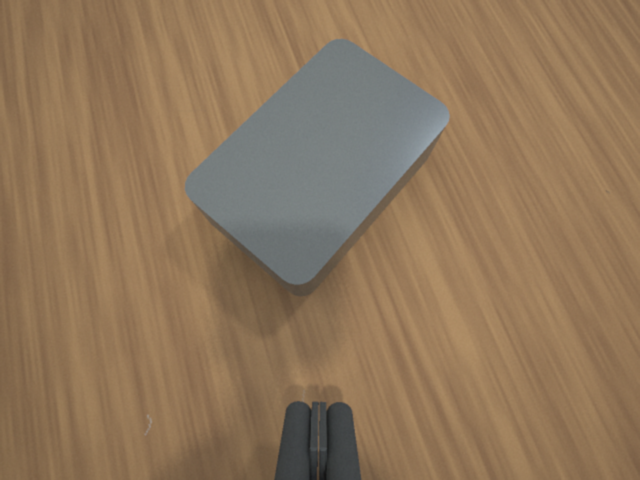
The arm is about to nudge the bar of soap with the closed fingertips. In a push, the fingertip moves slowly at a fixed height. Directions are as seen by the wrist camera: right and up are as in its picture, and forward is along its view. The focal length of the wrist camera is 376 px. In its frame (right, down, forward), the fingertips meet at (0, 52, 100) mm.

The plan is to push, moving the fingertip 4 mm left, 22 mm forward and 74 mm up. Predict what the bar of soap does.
It slides, and turns clockwise by about 15° (seen from above).

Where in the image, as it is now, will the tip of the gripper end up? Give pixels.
(306, 174)

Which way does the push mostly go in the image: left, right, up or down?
up

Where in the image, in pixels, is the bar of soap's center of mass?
(321, 165)
